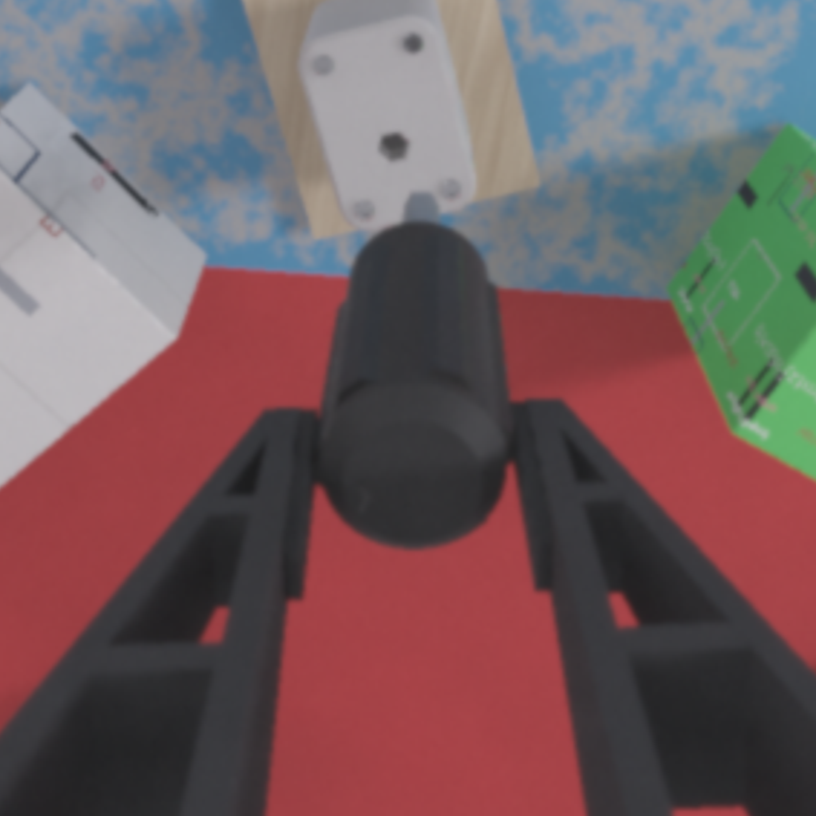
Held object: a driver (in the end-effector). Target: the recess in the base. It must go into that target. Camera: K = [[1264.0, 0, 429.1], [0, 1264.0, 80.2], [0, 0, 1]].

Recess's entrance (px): (393, 147)
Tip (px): (421, 205)
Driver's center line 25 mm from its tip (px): (419, 259)
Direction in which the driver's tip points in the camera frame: [0.00, -0.26, 0.97]
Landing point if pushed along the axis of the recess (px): (419, 144)

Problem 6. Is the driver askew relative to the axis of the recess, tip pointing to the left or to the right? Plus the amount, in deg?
1 degree right

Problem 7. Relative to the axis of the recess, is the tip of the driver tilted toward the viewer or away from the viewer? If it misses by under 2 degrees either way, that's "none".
none

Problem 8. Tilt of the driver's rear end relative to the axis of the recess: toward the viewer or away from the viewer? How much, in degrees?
1 degree toward
